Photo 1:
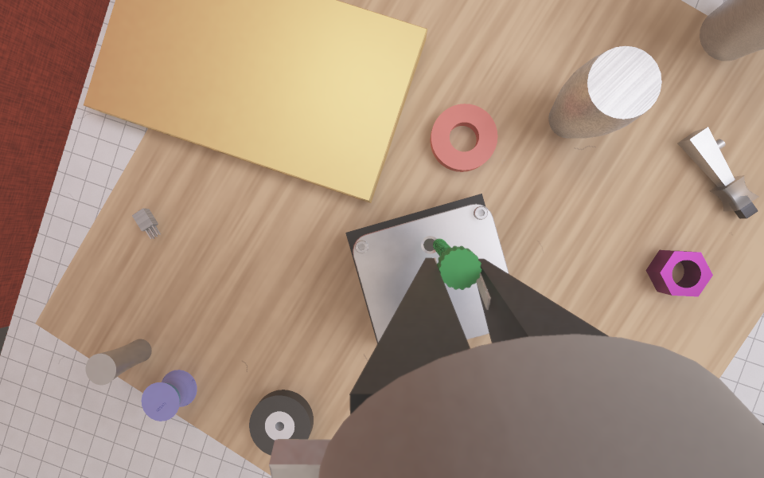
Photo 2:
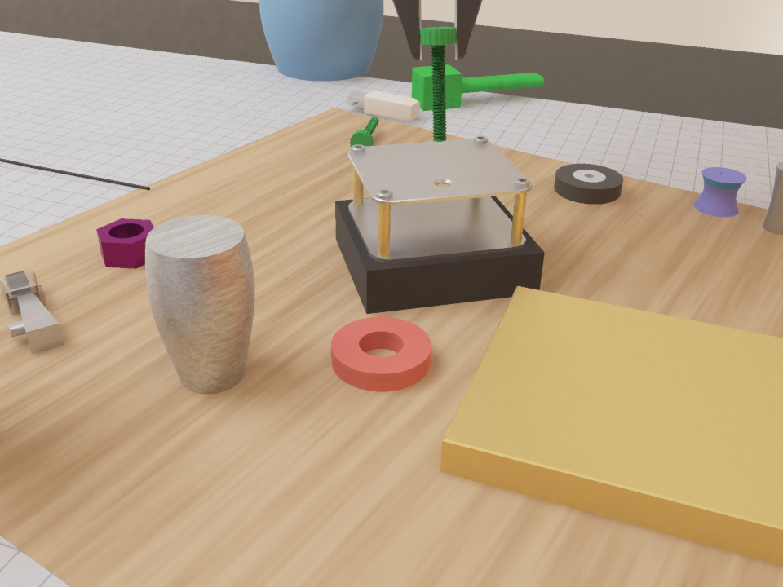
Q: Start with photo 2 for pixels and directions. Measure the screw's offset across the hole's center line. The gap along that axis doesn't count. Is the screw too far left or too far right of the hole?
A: left

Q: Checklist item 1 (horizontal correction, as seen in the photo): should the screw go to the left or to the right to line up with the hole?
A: Right

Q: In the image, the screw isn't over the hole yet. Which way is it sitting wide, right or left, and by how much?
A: Left, 2 mm

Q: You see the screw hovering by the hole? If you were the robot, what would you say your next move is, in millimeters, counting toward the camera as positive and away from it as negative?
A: -1 mm

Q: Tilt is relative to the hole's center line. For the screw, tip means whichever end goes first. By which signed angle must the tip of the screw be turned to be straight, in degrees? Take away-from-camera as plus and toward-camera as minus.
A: +8°

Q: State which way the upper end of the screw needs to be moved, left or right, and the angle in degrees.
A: Right, 4 degrees
